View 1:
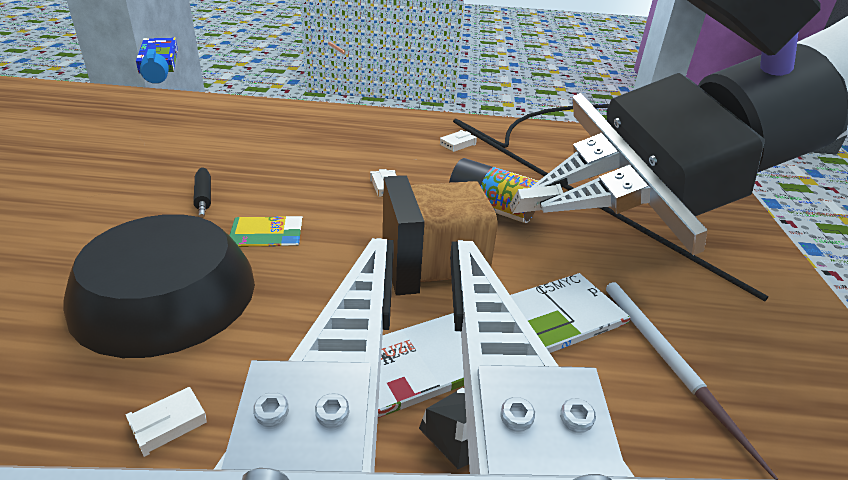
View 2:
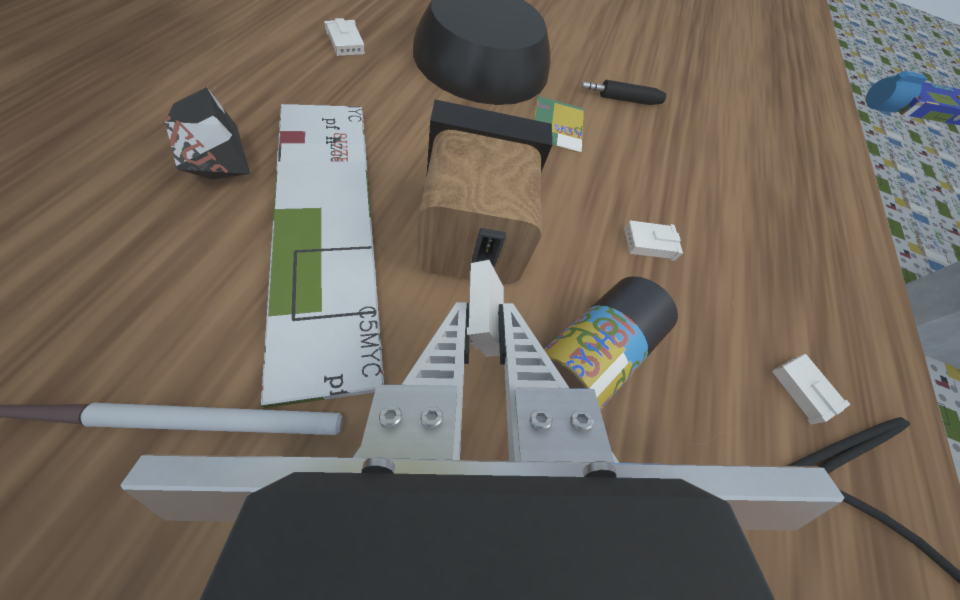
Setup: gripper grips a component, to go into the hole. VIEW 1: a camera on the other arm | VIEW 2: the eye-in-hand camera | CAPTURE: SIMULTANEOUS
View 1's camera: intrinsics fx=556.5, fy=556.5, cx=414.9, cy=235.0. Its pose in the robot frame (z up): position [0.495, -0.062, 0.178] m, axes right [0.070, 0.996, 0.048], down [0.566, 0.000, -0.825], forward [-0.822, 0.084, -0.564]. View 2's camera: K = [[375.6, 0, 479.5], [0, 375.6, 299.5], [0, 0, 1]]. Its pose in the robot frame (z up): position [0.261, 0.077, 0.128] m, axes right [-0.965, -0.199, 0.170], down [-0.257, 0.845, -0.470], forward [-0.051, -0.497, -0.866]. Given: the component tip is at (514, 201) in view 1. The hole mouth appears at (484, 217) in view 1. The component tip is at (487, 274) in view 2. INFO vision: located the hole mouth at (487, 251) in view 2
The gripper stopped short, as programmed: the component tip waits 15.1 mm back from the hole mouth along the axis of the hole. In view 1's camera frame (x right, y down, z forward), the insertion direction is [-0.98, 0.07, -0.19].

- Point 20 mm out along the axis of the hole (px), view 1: (520, 215)
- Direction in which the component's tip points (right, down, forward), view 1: [-0.97, 0.12, -0.23]
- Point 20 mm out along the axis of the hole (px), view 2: (483, 302)
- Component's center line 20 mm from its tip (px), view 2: (487, 335)
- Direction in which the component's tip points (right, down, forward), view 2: [0.01, -0.87, 0.49]
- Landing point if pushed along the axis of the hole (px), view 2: (490, 235)
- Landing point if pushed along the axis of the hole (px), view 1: (486, 203)
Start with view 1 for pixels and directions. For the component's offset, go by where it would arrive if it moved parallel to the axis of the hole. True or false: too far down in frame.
False
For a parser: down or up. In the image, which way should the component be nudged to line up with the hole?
down
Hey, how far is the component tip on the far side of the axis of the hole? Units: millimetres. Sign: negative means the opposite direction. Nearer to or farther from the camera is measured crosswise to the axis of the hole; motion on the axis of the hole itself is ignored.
-5.4
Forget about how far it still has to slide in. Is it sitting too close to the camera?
Yes
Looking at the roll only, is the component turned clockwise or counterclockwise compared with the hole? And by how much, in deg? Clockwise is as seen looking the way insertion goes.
Counterclockwise, 28 degrees
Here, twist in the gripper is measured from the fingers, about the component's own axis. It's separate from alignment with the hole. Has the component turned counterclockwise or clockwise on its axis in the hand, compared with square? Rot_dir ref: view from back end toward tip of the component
Counterclockwise
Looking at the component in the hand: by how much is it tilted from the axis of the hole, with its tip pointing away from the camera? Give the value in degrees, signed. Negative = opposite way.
-2
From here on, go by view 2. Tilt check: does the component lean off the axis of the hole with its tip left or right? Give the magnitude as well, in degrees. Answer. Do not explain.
Left, 3 degrees
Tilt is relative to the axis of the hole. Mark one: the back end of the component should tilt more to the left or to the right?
left
